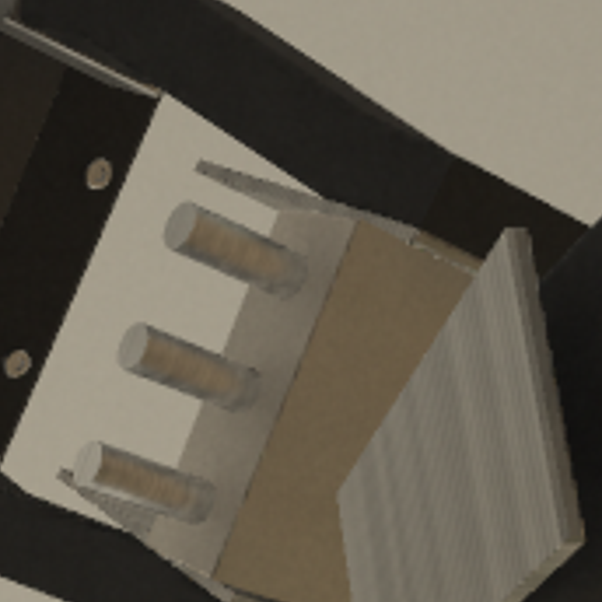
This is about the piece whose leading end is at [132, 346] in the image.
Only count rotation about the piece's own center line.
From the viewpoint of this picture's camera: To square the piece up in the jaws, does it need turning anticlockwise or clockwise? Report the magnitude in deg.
Clockwise, 6°
